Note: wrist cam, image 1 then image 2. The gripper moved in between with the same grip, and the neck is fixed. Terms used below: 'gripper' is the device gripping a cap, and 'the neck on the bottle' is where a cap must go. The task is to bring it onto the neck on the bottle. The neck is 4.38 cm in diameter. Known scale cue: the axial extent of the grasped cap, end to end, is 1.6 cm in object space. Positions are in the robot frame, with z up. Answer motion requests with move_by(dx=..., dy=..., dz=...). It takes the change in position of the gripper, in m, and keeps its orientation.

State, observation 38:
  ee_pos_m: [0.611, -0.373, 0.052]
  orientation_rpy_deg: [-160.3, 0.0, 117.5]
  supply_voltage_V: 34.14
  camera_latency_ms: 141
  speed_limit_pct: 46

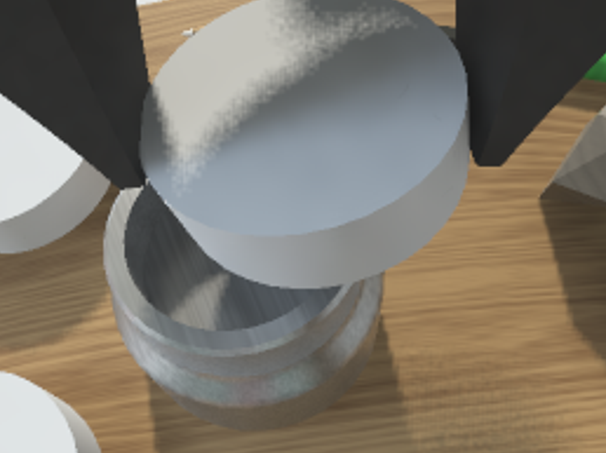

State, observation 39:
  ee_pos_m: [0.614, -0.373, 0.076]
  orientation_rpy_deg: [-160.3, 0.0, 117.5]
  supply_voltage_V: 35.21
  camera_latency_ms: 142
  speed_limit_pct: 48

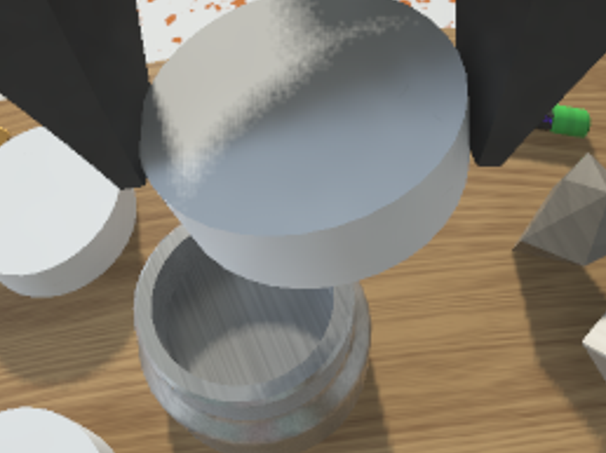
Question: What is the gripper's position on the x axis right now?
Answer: 0.614

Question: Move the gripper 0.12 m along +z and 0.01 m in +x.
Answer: move_by(dx=0.010, dy=0.000, dz=0.120)

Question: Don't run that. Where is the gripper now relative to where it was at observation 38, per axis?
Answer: [0.003, 0.000, 0.024]
